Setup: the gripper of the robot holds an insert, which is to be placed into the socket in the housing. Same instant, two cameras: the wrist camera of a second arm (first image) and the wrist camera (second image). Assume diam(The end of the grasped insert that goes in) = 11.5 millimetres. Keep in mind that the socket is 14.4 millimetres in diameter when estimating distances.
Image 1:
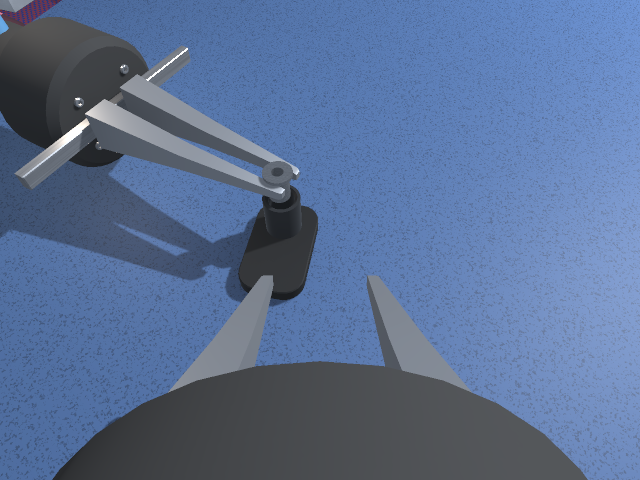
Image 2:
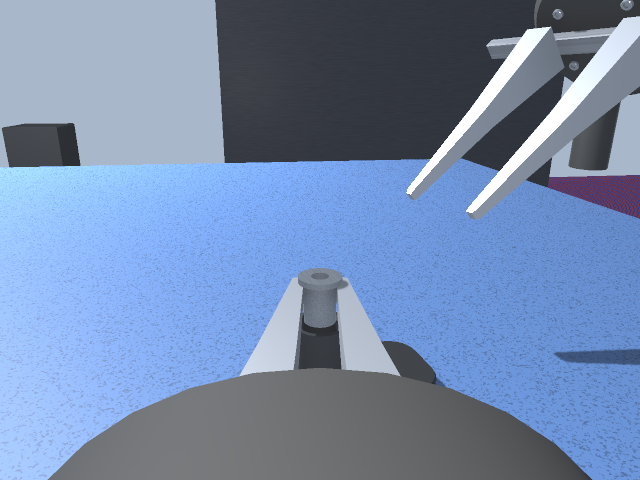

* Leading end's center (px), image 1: [279, 194]
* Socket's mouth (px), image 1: [281, 197]
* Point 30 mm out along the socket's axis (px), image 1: [276, 155]
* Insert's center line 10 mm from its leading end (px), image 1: [278, 181]
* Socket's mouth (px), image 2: [320, 322]
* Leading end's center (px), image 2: [319, 320]
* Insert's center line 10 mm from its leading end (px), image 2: [319, 294]
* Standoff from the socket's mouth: 1.4 mm
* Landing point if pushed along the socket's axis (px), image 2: [319, 323]
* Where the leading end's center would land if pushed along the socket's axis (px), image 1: [279, 196]
